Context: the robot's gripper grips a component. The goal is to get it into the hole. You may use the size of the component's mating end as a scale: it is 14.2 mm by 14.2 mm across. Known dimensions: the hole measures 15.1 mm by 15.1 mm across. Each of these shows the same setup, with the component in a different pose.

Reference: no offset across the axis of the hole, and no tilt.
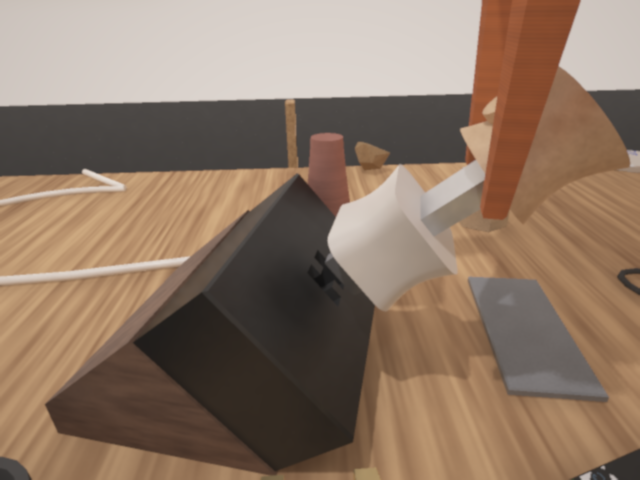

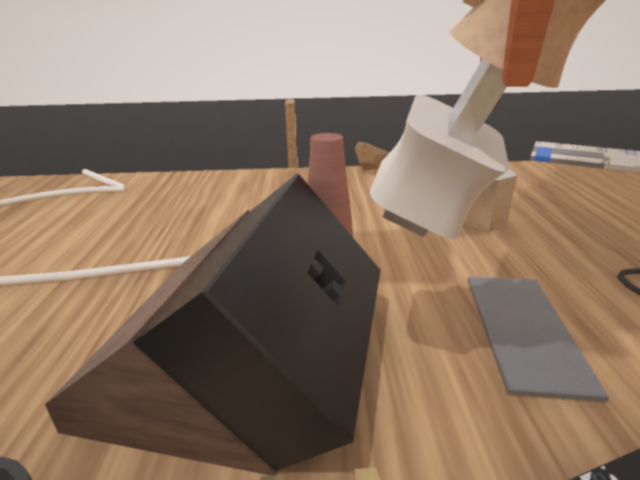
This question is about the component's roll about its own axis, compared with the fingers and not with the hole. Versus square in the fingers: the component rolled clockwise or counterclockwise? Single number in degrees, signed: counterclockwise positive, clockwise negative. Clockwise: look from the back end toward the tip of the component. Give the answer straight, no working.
-2
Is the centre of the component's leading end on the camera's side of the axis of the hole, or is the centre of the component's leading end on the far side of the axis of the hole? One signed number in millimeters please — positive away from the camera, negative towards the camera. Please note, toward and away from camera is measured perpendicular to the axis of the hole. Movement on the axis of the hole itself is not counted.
+11
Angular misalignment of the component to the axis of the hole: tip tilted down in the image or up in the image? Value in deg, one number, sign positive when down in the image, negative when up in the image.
+22
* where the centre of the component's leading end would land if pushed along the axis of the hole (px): (335, 261)
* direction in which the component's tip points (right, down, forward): [-0.34, 0.72, 0.61]

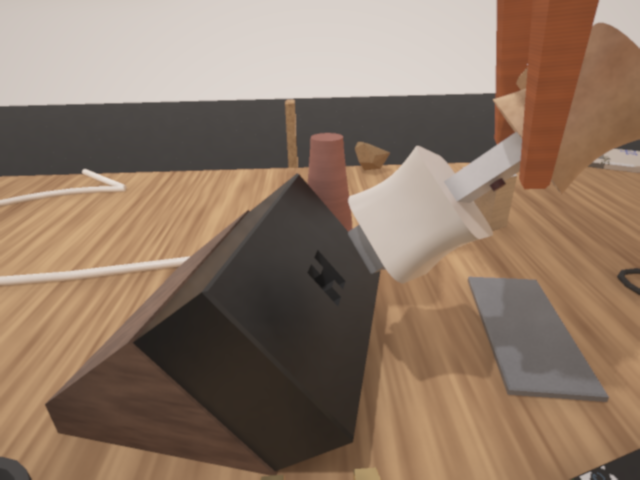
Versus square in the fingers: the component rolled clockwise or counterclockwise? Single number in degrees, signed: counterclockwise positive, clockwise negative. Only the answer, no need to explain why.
-29
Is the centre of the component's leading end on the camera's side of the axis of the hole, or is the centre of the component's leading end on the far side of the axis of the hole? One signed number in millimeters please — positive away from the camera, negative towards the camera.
0
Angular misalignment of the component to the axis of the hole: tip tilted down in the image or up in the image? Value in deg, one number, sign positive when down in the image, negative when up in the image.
+1
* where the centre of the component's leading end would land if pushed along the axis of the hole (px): (327, 277)
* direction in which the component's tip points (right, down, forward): [-0.72, 0.52, 0.45]

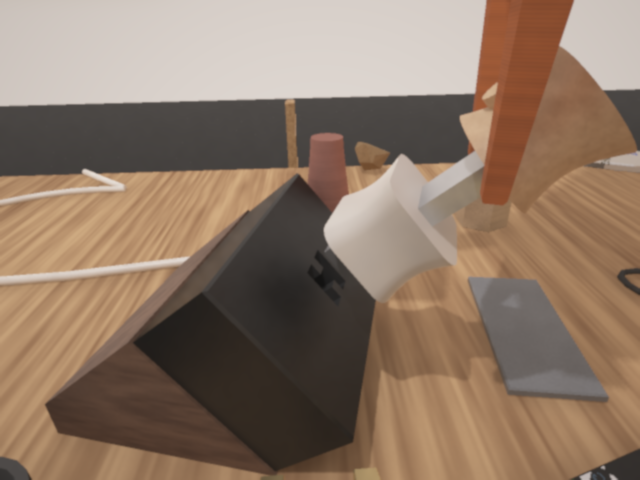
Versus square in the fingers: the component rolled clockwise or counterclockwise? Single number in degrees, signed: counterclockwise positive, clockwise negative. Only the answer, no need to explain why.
0
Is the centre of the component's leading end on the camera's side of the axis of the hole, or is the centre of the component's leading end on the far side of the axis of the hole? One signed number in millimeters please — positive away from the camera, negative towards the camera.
-1
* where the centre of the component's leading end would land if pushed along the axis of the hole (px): (323, 272)
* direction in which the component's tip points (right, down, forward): [-0.71, 0.50, 0.49]
